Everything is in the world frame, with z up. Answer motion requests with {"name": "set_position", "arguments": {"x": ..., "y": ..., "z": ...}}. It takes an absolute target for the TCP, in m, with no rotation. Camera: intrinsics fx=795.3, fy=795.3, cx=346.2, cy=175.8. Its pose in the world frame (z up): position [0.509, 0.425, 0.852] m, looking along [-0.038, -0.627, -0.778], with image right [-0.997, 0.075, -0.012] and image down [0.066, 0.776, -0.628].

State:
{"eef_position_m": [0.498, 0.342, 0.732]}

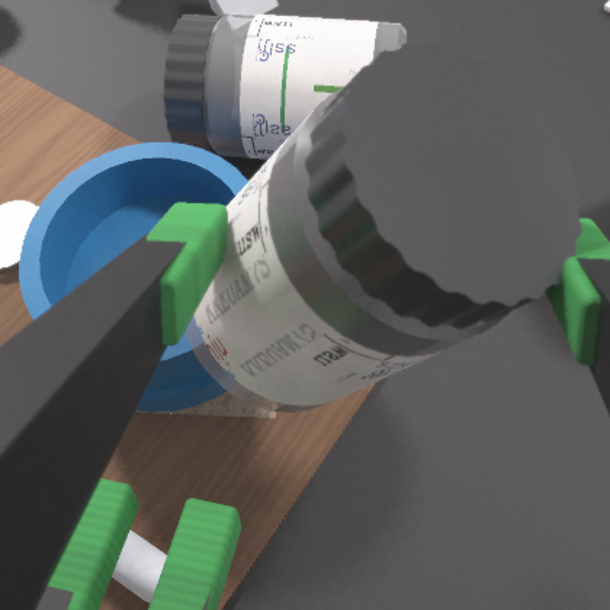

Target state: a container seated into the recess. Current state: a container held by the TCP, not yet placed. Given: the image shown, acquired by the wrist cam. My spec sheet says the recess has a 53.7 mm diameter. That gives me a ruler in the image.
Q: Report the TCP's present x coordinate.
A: 0.498
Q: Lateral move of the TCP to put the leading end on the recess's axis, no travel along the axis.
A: {"name": "set_position", "arguments": {"x": 0.534, "y": 0.315, "z": 0.735}}
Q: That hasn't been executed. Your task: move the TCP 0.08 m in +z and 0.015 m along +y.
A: {"name": "set_position", "arguments": {"x": 0.498, "y": 0.357, "z": 0.812}}
